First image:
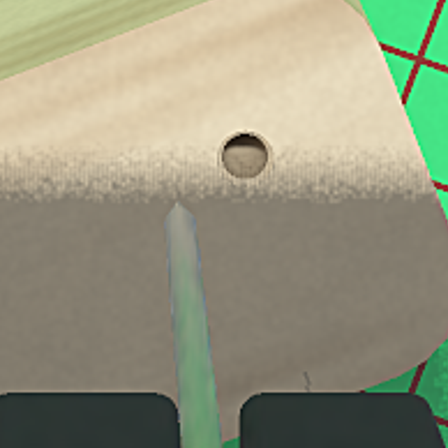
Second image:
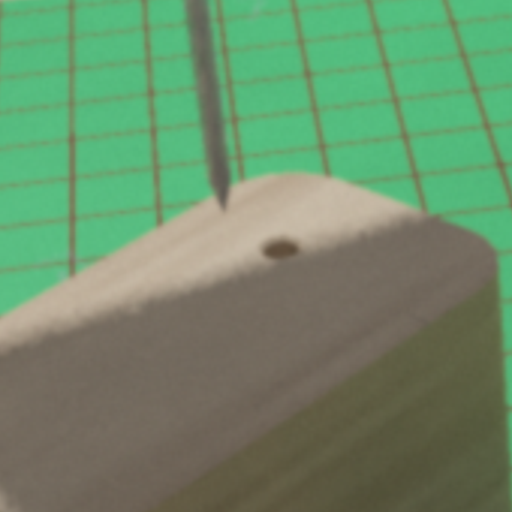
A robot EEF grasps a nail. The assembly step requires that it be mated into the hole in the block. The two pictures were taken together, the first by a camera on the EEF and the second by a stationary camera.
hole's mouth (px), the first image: [245, 158]
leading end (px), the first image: [178, 203]
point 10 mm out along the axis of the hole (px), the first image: [257, 222]
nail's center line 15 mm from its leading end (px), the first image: [189, 315]
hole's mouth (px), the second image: [280, 247]
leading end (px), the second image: [224, 211]
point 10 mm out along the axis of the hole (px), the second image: [268, 145]
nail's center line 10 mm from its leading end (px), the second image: [210, 106]
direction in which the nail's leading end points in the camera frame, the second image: [0.08, 0.84, 0.53]
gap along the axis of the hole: 5.5 mm
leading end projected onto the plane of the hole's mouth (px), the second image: [231, 267]
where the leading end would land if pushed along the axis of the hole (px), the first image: [174, 169]
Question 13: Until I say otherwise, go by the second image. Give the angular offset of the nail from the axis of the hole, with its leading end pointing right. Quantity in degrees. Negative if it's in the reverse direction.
0
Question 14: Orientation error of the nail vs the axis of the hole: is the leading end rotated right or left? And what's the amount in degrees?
0 degrees
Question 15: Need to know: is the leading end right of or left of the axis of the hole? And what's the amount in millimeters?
4.4 mm left
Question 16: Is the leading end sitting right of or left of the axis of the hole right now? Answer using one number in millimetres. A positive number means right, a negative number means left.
-4.4
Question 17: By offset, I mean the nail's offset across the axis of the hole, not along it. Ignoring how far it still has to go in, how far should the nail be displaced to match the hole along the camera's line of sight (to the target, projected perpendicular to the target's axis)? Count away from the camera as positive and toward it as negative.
+2.4 mm
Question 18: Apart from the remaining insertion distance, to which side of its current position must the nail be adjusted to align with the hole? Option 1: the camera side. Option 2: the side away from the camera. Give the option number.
2
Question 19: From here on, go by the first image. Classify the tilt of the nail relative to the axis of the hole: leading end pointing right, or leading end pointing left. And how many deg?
0 degrees
